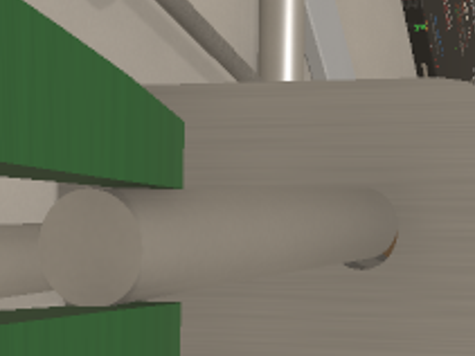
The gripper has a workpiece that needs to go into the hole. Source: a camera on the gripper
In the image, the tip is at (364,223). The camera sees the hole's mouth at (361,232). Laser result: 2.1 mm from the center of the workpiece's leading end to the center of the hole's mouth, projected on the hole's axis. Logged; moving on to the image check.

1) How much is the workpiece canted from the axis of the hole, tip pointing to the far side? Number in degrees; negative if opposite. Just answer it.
-2
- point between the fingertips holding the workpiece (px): (159,245)
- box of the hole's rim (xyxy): [326, 194, 397, 269]
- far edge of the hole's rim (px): (326,232)
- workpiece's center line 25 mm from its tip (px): (296,229)
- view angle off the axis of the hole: 20°
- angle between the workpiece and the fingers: 5°
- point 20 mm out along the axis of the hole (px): (313,233)
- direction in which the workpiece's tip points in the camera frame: [0.25, -0.04, 0.97]
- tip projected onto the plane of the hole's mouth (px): (368,223)
